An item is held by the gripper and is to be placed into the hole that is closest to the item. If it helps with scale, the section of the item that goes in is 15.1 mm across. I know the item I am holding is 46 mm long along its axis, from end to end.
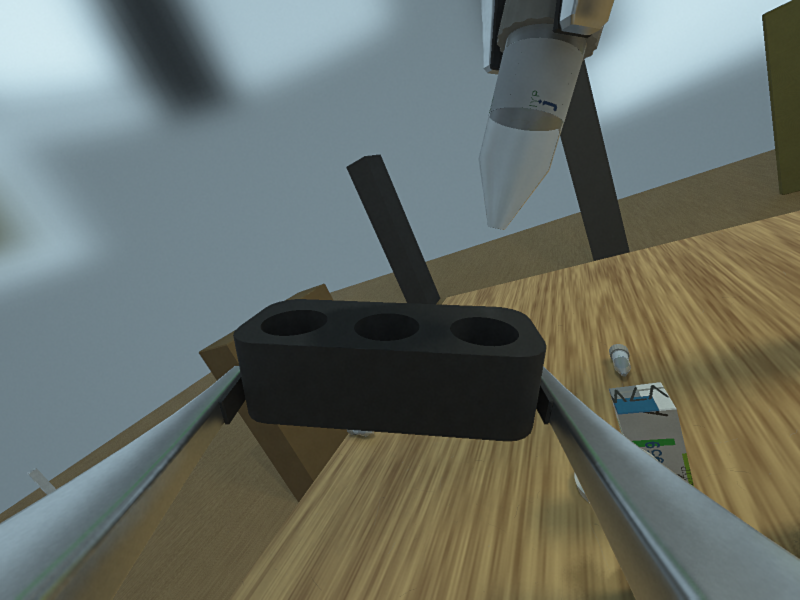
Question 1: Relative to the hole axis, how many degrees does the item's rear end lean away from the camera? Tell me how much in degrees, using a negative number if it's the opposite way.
6
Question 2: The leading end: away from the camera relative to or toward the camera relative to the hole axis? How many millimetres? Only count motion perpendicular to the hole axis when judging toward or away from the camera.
Toward, 0.7 mm
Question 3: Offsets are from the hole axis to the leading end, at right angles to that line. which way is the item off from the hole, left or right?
right
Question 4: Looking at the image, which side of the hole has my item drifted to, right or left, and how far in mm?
Right, 0.6 mm
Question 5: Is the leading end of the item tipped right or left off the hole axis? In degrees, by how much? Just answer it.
Left, 9°
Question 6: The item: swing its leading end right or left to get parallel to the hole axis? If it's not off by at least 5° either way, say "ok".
Right
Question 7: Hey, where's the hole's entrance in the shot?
(483, 330)
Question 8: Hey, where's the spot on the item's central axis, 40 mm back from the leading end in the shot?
(551, 21)
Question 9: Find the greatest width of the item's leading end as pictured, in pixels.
17 px
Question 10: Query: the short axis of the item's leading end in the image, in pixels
0 px
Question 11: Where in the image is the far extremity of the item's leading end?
(496, 228)
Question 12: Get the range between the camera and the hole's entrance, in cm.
8.6 cm
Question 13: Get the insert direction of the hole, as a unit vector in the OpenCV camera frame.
[-0.01, 0.94, 0.34]
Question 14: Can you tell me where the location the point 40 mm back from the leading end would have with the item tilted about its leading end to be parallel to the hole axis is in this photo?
(517, 10)
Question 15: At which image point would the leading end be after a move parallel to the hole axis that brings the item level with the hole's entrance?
(486, 331)
